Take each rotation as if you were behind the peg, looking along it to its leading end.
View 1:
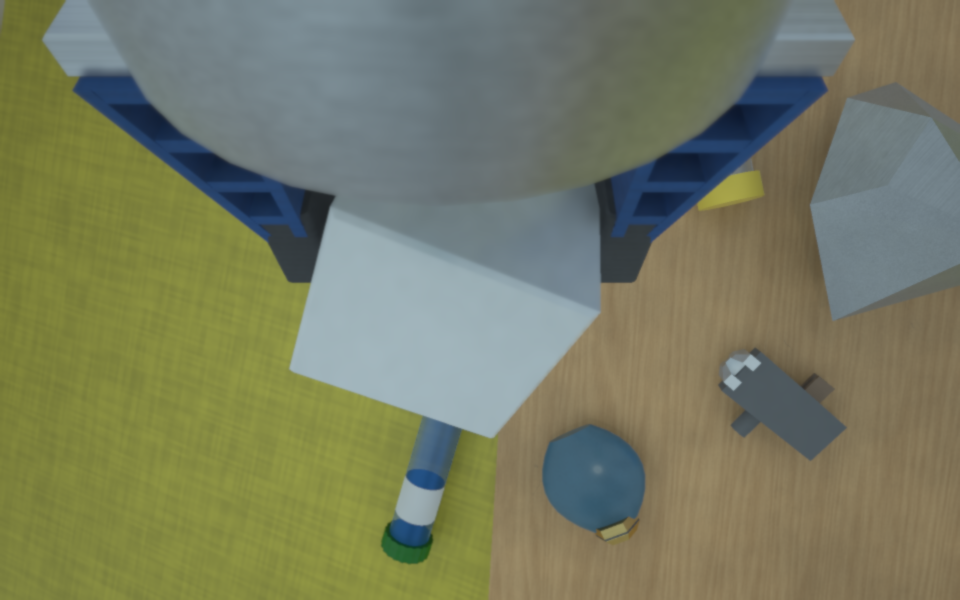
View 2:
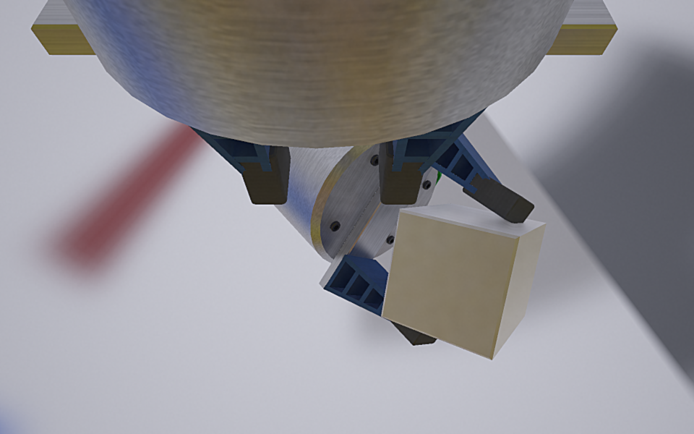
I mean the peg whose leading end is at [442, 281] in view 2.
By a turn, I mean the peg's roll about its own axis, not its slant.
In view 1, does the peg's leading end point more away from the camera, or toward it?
Away
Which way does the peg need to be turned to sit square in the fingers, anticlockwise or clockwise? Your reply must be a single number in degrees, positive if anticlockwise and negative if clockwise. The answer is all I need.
+21.7
